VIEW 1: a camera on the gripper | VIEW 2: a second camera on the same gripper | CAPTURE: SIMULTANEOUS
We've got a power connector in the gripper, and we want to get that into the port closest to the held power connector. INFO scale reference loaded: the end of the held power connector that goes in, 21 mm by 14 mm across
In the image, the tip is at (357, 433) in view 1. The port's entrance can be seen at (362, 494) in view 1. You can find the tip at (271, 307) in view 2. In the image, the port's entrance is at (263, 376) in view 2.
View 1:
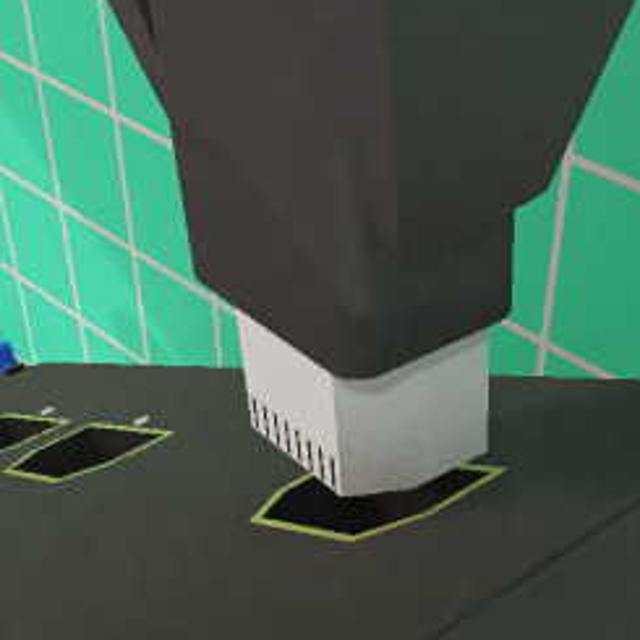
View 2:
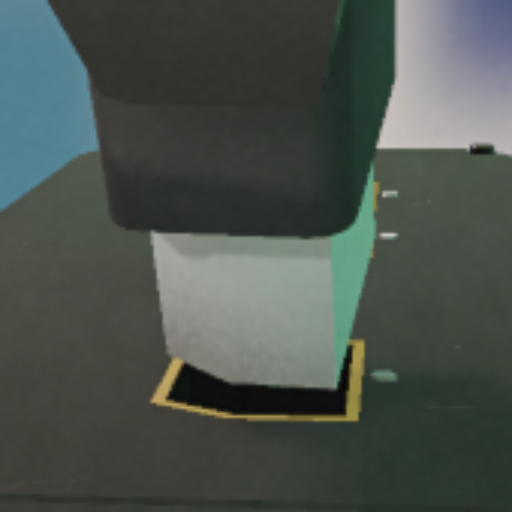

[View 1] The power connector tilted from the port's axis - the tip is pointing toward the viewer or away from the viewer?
Away
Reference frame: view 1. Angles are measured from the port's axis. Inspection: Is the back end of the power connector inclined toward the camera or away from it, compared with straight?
The back end is inclined 18° toward the camera.
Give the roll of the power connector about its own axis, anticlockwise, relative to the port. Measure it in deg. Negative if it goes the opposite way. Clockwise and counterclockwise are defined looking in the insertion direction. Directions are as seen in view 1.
-7
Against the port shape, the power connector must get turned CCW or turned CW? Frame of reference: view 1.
CCW
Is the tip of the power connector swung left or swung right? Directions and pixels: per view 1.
It's swung left.
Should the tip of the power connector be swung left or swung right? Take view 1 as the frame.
It should be swung right.
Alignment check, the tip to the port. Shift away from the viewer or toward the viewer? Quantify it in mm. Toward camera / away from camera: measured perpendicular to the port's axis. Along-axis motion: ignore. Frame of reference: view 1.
Away, 0.3 mm
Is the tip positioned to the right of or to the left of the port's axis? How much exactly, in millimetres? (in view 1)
Right, 1.1 mm
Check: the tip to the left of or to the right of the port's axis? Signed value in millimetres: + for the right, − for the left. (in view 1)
1.1
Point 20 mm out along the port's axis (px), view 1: (302, 287)
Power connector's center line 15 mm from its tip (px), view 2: (259, 134)
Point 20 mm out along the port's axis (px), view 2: (262, 124)
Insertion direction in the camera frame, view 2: [0.01, 0.90, 0.44]
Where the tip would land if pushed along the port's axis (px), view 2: (271, 379)
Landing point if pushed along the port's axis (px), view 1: (373, 492)
